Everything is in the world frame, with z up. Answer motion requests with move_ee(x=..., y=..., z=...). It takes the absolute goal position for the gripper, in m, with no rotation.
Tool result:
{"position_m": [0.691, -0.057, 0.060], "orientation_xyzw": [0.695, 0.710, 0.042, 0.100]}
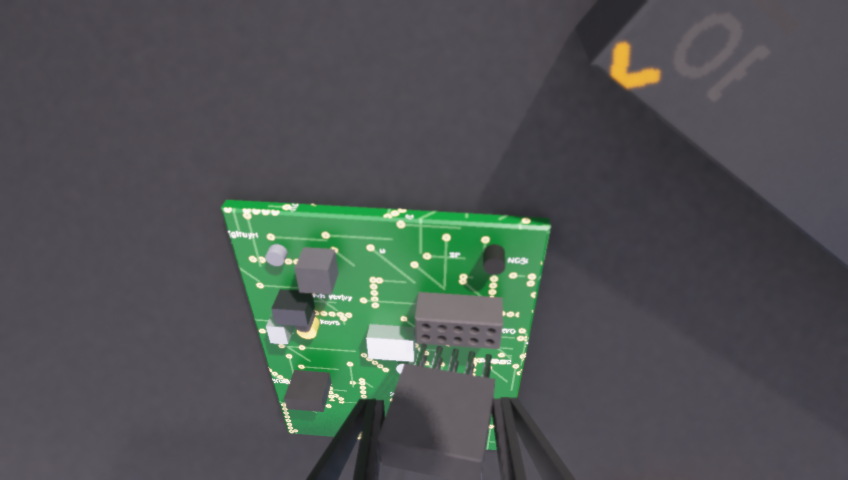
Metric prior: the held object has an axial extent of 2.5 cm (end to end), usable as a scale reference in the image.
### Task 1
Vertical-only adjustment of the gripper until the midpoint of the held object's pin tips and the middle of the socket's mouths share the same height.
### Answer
move_ee(x=0.691, y=-0.057, z=0.056)
